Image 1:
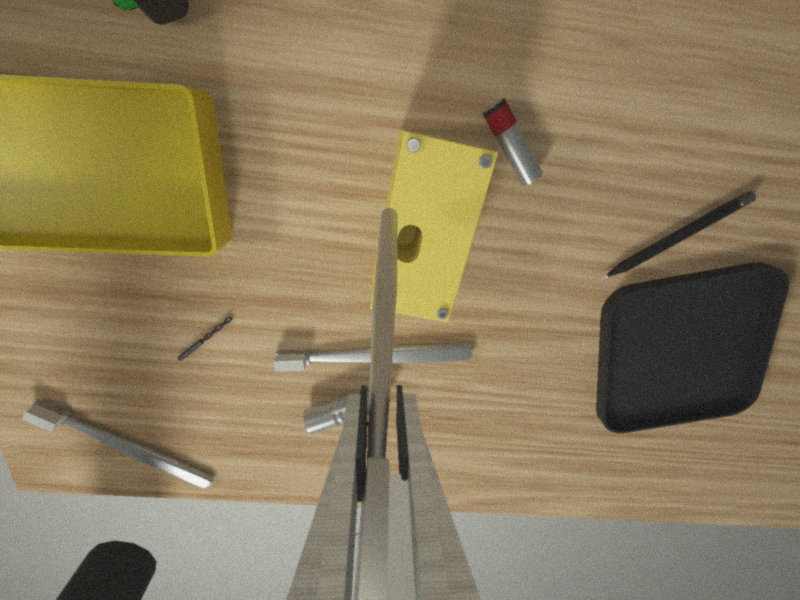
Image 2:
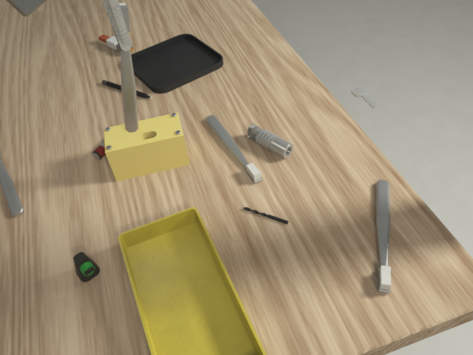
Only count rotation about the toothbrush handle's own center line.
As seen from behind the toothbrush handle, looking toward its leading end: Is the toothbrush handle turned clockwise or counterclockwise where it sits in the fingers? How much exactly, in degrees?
Clockwise, 8°
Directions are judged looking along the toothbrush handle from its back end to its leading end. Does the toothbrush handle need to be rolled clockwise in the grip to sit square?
No
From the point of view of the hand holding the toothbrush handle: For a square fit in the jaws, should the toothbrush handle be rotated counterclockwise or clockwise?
Counterclockwise
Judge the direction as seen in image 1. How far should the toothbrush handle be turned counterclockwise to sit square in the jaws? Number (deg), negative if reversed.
8
